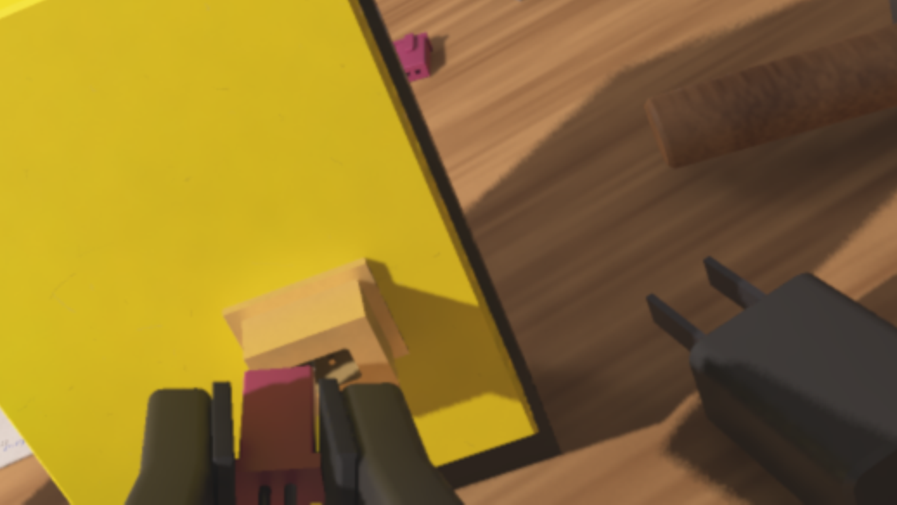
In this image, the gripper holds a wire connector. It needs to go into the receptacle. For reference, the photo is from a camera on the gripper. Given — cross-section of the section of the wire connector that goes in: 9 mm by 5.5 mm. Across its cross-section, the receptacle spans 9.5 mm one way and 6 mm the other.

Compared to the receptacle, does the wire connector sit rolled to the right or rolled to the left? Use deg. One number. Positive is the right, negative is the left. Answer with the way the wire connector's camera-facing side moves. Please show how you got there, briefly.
Across its leading end, its midline runs from x=246, y=384 to x=315, y=379
Matched to the receptacle, that would run from x=249, y=391 to x=313, y=373
So it's rolled about 15° to the right
Answer: 15
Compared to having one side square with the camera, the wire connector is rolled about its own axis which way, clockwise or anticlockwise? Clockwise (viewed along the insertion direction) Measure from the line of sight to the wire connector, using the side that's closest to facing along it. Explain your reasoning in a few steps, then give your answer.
Across its leading end, its midline runs from x=246, y=384 to x=315, y=379
Square to the camera, that would run from x=246, y=380 to x=315, y=383
So it's rolled about 9° anticlockwise
Answer: Anticlockwise
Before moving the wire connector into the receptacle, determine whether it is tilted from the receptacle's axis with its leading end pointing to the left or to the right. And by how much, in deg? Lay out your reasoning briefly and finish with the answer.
Leading end at x=280, y=382
10 mm back along its center line: x=279, y=443
If it were straight, that would be at x=286, y=443
The difference has a component of 7.3 px to the left
At about 8.25 px/mm, that's 7.3 / 8.25 = 0.9 mm
Its back end leans asin(0.9 / 10) = 5° that way, so its leading end points to the right
Answer: Right, 5°
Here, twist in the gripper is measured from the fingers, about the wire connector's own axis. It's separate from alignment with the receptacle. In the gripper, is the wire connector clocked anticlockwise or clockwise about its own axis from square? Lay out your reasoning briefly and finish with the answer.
Across its leading end, its midline runs from x=246, y=384 to x=315, y=379
Square in the fingers, that would run from x=246, y=381 to x=315, y=383
So it's rolled about 8° anticlockwise
Answer: Anticlockwise
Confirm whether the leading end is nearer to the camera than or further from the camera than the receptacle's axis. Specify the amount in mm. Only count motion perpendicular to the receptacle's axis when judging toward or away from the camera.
Nearer, 4.4 mm
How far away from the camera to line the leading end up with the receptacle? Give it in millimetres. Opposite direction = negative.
4.4
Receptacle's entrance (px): x=323, y=373
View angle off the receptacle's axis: 45°
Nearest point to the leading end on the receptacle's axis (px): x=327, y=402
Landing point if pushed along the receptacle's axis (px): x=278, y=354
